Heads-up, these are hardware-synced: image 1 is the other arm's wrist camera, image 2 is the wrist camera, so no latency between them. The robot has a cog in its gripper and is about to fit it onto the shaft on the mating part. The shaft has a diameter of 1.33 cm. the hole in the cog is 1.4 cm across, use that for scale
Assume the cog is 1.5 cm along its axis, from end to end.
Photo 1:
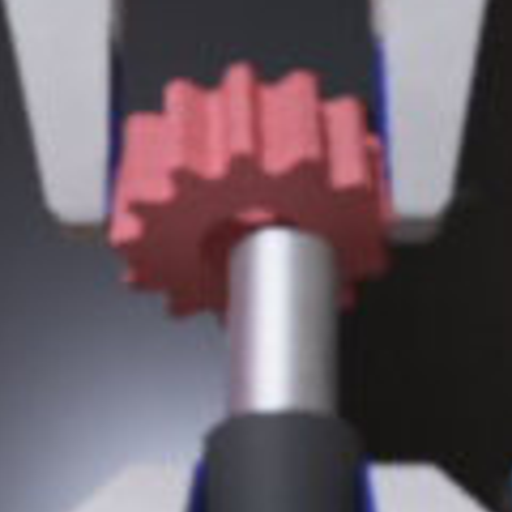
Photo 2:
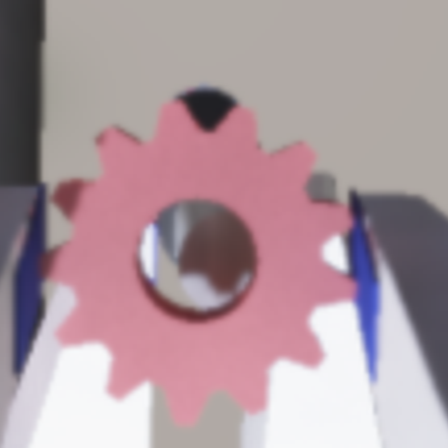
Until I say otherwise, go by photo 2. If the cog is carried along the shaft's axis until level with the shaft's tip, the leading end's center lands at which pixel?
[199, 245]

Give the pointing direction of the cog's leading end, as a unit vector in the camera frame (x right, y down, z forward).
[0.04, 0.13, 0.99]

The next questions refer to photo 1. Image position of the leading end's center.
[252, 247]

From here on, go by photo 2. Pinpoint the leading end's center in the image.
[200, 250]

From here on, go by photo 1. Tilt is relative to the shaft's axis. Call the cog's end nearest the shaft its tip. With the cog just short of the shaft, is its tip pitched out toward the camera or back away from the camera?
Out toward the camera

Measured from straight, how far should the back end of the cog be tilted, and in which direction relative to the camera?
9°, toward the camera

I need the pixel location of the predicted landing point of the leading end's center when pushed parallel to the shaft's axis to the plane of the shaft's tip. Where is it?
[252, 267]

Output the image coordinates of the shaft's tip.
[283, 259]

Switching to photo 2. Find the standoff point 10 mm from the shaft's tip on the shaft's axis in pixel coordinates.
[234, 283]

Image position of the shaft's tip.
[230, 263]

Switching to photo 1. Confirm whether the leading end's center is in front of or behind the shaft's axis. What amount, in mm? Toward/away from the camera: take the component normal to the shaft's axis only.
Behind, 2.2 mm

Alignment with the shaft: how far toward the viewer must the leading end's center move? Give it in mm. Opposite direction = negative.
2.2

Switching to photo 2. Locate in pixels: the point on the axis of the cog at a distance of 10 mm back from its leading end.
[197, 257]

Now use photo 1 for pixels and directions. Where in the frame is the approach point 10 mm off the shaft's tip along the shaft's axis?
[284, 193]

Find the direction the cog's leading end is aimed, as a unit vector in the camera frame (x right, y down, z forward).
[0.06, 0.75, -0.66]
